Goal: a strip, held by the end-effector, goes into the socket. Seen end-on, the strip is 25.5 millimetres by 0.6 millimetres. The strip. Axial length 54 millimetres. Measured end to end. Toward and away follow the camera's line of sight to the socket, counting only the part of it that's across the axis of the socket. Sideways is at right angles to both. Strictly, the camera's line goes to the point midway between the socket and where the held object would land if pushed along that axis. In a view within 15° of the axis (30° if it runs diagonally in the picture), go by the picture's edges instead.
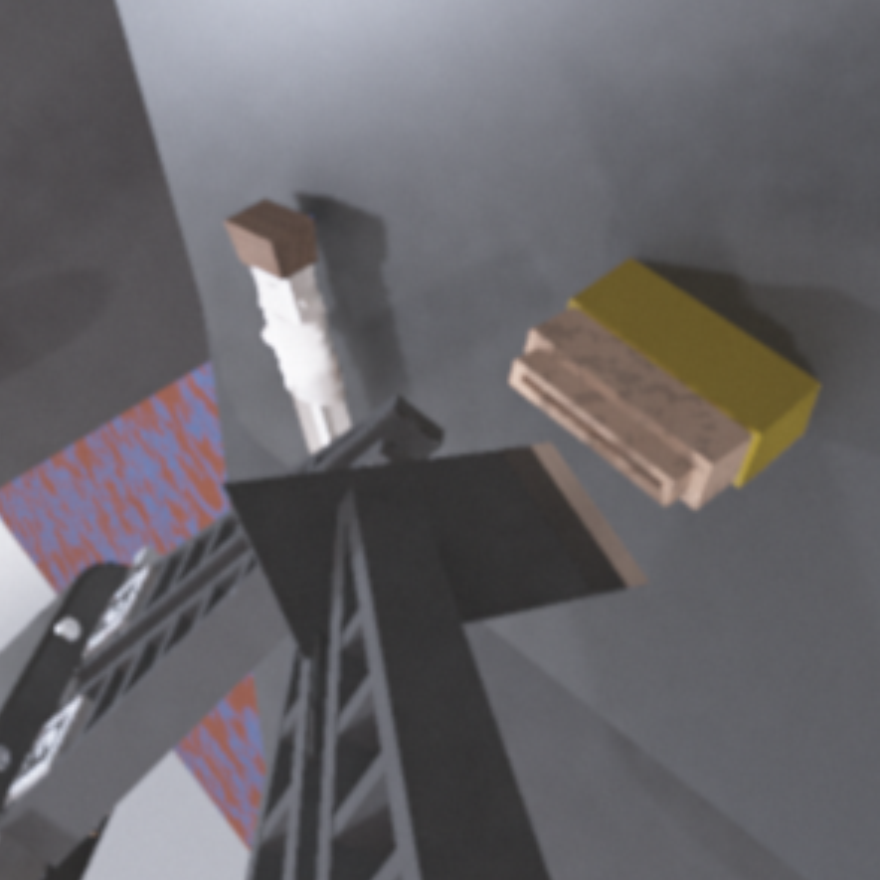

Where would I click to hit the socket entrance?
[587, 430]
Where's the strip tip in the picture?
[597, 510]
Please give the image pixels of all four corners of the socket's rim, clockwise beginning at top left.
[521, 373], [661, 483], [658, 490], [519, 381]
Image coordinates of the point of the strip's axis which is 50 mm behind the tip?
[291, 561]
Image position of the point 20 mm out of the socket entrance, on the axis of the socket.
[490, 491]
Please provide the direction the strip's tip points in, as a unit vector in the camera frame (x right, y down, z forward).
[0.83, 0.00, 0.56]
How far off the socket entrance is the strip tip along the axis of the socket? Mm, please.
3.4 mm
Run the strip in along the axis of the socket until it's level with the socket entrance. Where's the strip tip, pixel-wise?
[612, 500]
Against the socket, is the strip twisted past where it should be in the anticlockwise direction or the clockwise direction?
clockwise
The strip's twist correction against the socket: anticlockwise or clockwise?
The twist correction is anticlockwise.
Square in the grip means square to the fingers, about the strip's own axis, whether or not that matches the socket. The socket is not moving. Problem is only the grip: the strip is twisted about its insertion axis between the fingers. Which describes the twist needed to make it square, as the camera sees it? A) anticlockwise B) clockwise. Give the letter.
A
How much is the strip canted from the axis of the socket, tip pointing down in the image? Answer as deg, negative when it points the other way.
18
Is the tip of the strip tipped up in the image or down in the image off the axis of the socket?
down
